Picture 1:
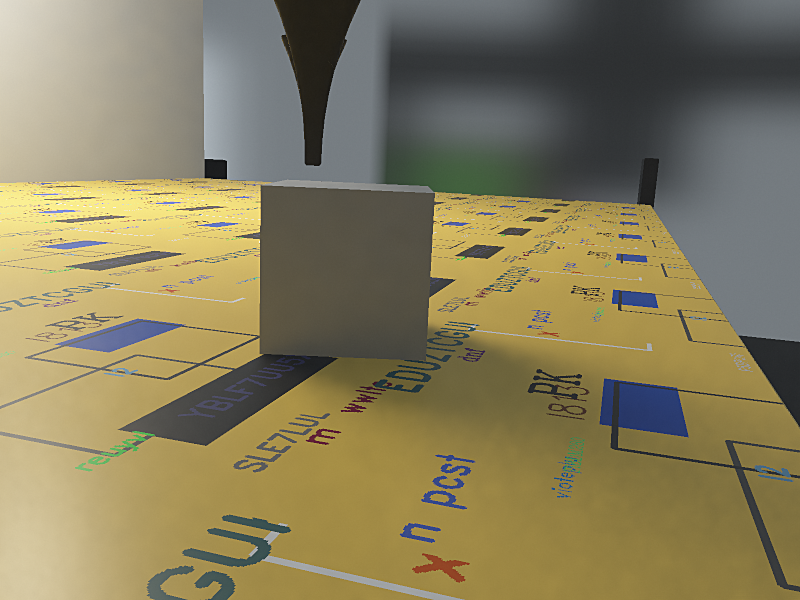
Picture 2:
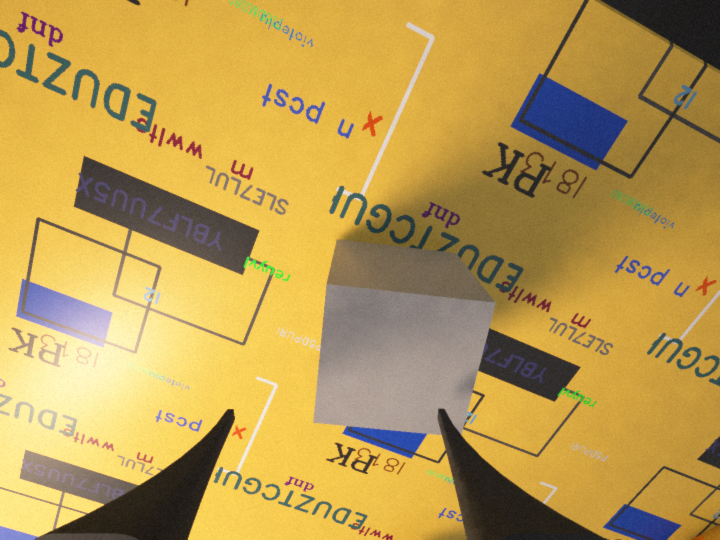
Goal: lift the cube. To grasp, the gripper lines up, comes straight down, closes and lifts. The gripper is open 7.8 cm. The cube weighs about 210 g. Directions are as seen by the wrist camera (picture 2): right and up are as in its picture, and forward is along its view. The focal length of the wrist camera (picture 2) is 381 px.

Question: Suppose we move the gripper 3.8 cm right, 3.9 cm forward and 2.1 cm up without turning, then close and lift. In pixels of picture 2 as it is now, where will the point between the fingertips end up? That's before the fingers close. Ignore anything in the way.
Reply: (418, 339)

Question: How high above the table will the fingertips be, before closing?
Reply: 2.5 cm

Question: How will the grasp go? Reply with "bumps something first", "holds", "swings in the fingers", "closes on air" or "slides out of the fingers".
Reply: bumps something first

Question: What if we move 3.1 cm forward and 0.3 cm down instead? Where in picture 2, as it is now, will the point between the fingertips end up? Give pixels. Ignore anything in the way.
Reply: (340, 395)

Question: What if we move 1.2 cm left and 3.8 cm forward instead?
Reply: (316, 384)

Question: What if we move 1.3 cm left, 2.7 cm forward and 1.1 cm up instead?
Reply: (311, 366)

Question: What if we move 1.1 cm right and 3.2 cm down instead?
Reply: (365, 495)
